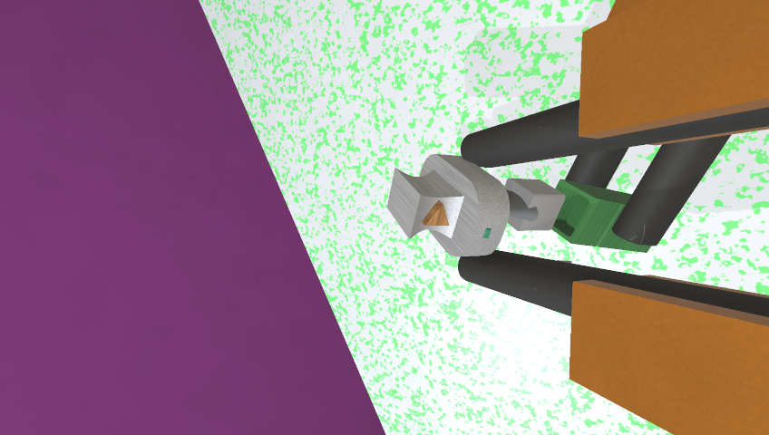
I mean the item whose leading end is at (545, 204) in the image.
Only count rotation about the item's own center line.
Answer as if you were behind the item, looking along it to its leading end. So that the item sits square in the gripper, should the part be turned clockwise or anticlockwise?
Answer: Anticlockwise
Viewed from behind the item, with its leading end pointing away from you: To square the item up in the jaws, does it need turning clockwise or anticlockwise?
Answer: Anticlockwise
